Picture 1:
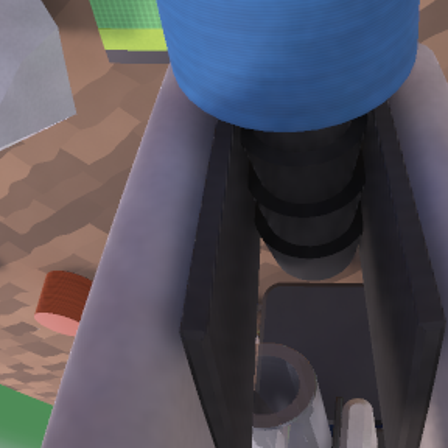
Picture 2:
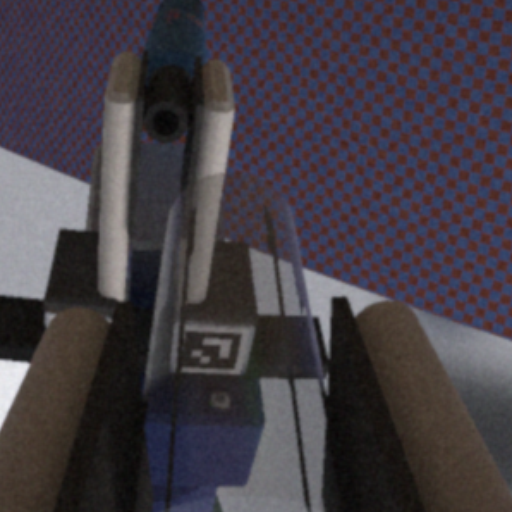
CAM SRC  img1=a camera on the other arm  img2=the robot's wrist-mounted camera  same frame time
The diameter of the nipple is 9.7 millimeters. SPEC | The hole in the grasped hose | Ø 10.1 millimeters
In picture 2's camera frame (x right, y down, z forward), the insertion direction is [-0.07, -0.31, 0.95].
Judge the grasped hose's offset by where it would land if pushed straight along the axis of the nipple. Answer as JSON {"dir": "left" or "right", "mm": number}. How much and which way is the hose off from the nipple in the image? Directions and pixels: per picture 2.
{"dir": "right", "mm": 9}
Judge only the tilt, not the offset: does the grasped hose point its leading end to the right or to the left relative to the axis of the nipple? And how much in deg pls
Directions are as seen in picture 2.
Right, 2 deg
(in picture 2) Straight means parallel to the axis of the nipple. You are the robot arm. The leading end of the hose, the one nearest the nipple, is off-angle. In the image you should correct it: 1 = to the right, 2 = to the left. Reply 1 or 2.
2
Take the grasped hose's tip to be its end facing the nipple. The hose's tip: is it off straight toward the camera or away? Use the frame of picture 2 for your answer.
Toward, by 3°.
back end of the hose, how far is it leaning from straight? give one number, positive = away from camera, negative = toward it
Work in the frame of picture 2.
+3°
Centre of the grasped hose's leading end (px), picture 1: (263, 384)
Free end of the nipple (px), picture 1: (314, 246)
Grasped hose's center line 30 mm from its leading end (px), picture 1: (289, 441)
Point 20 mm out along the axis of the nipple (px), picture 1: (324, 331)
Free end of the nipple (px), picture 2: (165, 122)
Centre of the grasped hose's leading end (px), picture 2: (230, 228)
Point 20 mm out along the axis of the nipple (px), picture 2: (159, 164)
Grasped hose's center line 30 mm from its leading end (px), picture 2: (234, 405)
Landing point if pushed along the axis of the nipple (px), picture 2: (219, 125)
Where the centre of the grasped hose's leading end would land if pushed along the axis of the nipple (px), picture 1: (214, 245)
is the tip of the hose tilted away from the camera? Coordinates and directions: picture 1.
yes
